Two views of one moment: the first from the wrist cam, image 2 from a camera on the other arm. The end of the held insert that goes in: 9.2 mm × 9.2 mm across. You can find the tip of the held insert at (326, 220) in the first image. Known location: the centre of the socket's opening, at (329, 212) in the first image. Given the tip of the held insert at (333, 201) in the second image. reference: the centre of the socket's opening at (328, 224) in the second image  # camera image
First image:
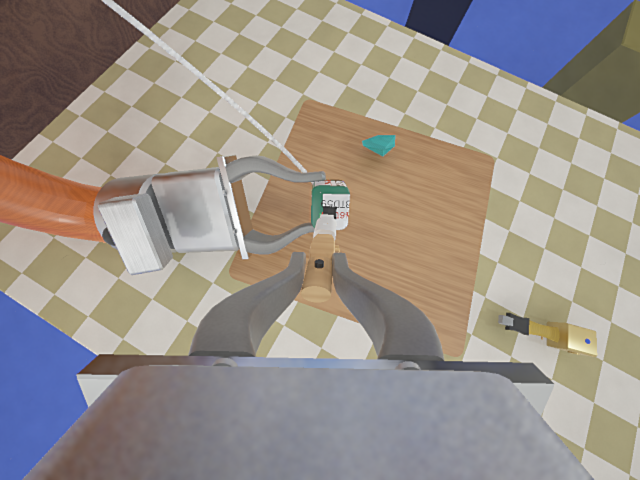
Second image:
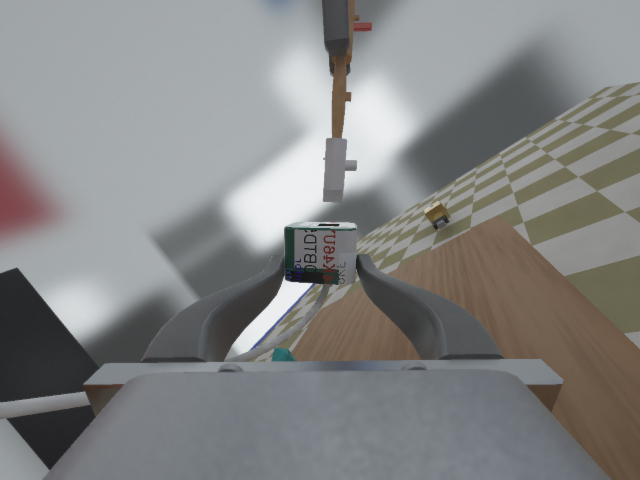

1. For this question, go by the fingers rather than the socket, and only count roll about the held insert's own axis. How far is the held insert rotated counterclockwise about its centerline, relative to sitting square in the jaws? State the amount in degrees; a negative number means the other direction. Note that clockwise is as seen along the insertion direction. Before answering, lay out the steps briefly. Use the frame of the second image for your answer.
Across its tip, its midline runs from (324, 200) to (342, 201)
Square in the fingers, that would run from (324, 200) to (342, 201)
So it's rolled about 0°
So: 0
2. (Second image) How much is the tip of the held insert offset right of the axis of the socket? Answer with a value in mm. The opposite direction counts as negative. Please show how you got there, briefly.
Tip at (333, 201), socket at (328, 224)
Gap along the axis ≈ 11.8 mm
Pushed straight in, it lands at (332, 225)
Its miss has a component of 3.9 px right
Scale that way ≈ 2.01 px/mm
Offset = 3.9 / 2.01 = 1.9 mm
So: 1.9
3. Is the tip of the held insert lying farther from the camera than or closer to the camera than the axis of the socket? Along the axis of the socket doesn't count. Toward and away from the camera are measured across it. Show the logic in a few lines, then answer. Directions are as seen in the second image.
The second image: tip at (333, 201), socket at (328, 224)
The first image: tip at (326, 220), socket at (329, 212)
Let g be the gap along the axis, d the offset away from the second image's camera, and s the offset to the right in the second image
s ≈ 1.9 mm
In the second image it looks 11.4 mm out along the axis: 0.99 g + 0.11 d = 11.4
In the first image it looks -2.9 mm across the axis (right is positive): 1.0 d - 0.09 s = -2.9
Solving: g = 11.8 mm, d = -2.7 mm
So: closer
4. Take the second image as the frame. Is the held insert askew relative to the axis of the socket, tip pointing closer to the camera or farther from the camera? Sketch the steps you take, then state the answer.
Tip at (333, 201)
50 mm back along its center line: (340, 85)
If it were straight, that would be at (335, 89)
The difference has a component of 4.5 px closer to the camera
At about 1.0 px/mm, that's 4.5 / 1.0 = 4.5 mm
Its rear end leans asin(4.5 / 50) = 5° that way, so its tip points farther from the camera
So: farther
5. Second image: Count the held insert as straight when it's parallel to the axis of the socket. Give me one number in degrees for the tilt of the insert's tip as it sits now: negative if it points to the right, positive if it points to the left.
+2°
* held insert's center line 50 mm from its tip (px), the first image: (321, 253)
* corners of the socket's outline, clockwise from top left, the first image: (323, 206), (336, 206), (336, 219), (322, 219)
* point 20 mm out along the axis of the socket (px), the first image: (331, 221)
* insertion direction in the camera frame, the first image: [-0.01, -0.39, 0.92]
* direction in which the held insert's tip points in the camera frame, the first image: [0.08, -0.44, 0.90]
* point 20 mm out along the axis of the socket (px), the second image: (329, 184)
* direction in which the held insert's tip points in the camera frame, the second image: [-0.05, 0.96, 0.26]
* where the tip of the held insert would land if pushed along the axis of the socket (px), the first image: (326, 215)
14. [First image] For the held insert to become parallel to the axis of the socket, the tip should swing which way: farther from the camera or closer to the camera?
farther
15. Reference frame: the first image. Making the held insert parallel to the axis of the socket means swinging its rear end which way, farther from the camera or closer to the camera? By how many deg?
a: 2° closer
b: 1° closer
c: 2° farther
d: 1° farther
a
